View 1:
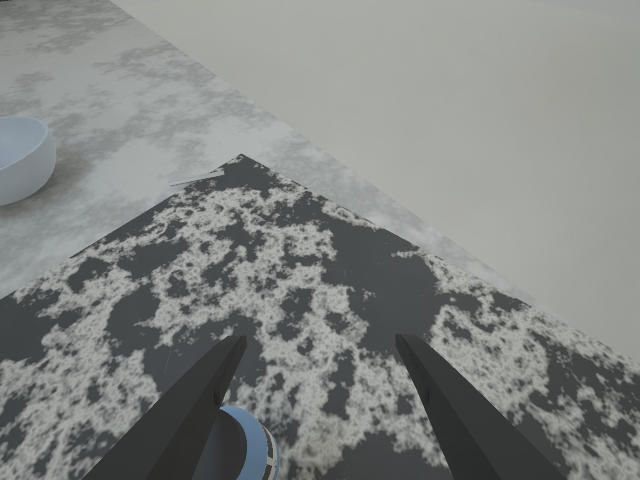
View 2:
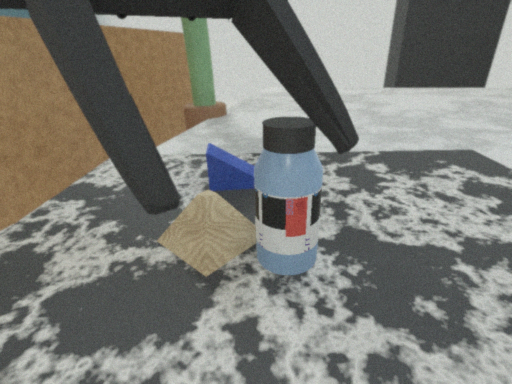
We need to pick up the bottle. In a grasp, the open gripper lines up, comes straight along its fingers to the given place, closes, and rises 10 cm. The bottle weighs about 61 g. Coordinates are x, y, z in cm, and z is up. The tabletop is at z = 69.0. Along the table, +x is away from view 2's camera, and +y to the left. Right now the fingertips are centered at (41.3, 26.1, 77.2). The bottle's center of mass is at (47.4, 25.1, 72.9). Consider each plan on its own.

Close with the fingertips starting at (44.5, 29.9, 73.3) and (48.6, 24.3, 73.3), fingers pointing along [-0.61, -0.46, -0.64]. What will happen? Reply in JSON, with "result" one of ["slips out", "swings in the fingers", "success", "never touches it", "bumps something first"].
{"result": "bumps something first"}

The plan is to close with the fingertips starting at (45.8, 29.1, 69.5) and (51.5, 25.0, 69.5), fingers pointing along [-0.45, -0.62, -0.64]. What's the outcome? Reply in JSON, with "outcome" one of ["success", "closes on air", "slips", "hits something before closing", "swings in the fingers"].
{"outcome": "hits something before closing"}

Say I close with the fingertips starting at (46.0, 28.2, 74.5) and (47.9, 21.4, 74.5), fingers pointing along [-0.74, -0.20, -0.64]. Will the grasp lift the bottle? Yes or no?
Yes

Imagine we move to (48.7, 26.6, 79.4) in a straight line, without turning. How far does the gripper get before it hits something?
All the way

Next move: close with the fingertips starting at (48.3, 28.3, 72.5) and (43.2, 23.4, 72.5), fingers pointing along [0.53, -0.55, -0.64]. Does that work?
No.

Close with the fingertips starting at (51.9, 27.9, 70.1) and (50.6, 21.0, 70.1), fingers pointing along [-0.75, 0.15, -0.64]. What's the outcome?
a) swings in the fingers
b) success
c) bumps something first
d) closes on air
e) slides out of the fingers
d

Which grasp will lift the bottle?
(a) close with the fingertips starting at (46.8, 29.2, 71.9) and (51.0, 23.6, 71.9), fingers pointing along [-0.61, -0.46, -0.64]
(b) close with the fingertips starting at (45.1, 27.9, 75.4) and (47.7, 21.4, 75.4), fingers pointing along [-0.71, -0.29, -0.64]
(b)
